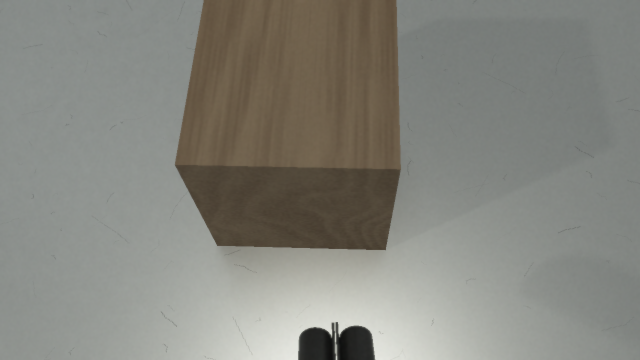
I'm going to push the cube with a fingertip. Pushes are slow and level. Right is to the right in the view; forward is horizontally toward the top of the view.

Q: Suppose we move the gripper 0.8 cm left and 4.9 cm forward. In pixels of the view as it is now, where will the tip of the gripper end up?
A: [303, 152]

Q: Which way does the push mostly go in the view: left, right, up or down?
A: up

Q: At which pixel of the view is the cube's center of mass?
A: [300, 131]

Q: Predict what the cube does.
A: It slides along with almost no turn.

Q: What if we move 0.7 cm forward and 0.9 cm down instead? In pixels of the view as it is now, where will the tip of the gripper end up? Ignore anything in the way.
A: [335, 318]

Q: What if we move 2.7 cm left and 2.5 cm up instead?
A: [191, 313]

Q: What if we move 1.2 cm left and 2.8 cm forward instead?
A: [285, 228]
